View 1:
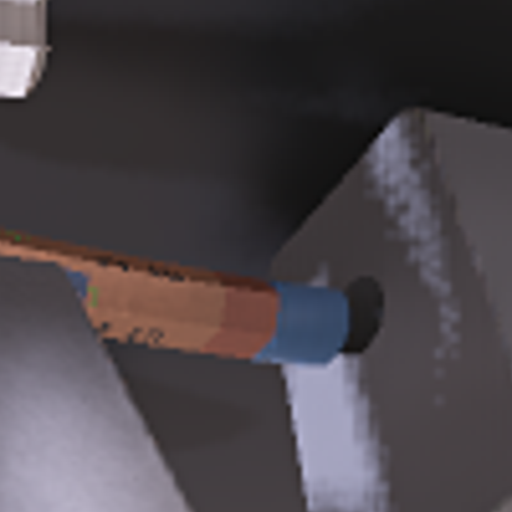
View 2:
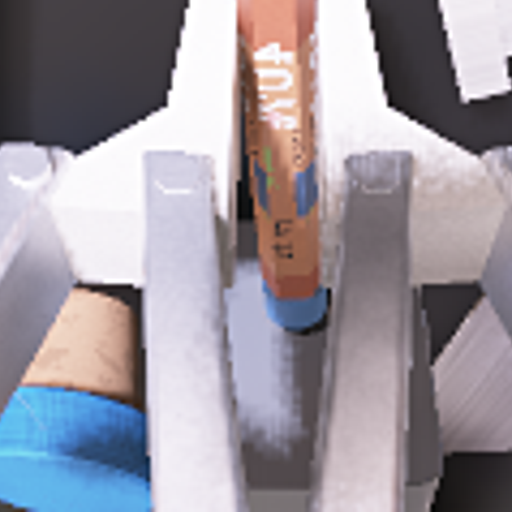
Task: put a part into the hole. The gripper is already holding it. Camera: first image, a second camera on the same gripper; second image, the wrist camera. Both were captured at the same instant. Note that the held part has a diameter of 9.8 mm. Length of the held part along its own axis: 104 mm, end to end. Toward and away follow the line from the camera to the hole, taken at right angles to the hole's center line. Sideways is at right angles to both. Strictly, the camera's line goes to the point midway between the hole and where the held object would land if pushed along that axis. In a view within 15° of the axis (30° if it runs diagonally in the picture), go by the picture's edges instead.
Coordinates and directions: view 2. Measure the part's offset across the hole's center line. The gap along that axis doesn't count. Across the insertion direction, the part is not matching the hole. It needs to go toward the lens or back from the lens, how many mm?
Back from the lens, 1.4 mm.

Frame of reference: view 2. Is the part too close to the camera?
Yes.

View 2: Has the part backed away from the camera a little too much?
No

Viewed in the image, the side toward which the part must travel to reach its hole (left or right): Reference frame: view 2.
Right

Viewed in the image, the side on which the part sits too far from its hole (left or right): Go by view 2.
Left

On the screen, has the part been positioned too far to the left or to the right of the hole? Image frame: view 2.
It has been positioned too far to the left.

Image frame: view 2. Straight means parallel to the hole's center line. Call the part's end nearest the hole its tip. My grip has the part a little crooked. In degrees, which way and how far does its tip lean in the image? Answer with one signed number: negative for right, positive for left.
-3°

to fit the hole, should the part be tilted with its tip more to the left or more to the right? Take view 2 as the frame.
left

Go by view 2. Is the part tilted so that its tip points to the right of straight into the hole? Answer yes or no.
yes
